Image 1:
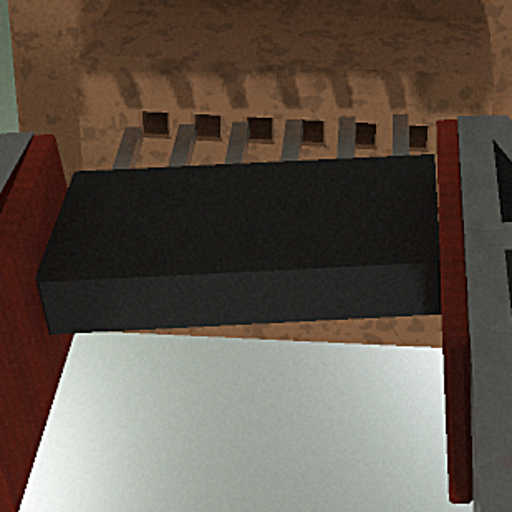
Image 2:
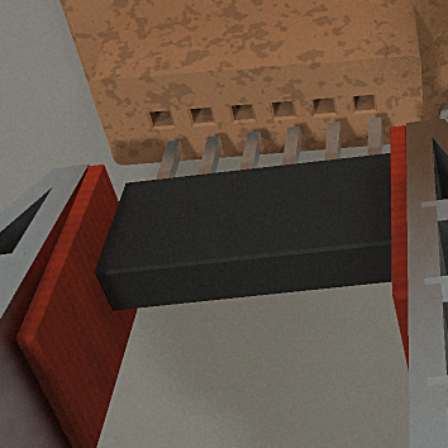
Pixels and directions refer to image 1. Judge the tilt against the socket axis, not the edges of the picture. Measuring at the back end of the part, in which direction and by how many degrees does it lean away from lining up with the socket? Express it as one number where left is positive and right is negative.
-4°
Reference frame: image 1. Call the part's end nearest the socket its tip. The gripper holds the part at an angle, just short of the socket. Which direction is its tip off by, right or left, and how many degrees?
Left, 4 degrees
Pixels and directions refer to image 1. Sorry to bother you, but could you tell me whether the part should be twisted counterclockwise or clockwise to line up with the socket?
Clockwise
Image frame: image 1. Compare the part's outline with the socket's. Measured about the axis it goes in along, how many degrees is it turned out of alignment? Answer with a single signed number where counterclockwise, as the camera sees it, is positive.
+5 degrees
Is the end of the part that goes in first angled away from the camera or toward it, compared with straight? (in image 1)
toward
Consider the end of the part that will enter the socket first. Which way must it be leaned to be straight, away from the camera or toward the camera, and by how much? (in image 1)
Away from the camera, 4°
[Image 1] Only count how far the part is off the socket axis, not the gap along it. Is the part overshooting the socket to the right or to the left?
left
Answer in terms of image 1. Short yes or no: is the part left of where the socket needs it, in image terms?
Yes
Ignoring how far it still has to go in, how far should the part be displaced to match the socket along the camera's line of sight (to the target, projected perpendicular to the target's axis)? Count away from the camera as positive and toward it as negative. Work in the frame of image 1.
+1 mm
